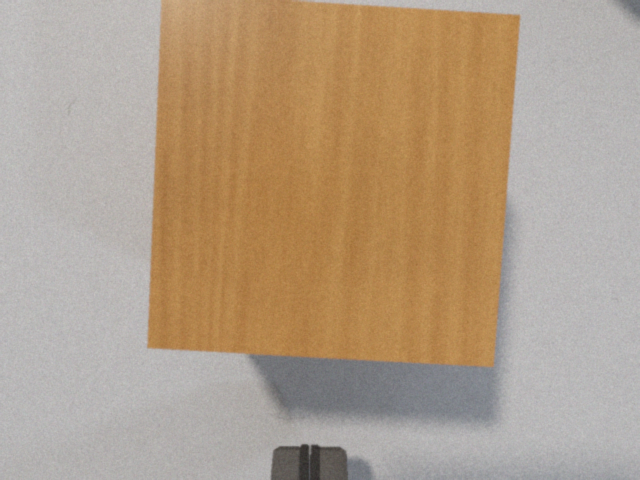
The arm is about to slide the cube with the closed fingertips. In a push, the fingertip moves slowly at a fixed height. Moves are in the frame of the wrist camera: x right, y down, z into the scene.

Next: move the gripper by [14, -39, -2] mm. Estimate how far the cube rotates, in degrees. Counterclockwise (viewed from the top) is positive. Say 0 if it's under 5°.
14

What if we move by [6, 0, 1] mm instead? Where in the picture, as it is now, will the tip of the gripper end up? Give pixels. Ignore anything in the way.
[338, 456]

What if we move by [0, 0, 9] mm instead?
[310, 441]
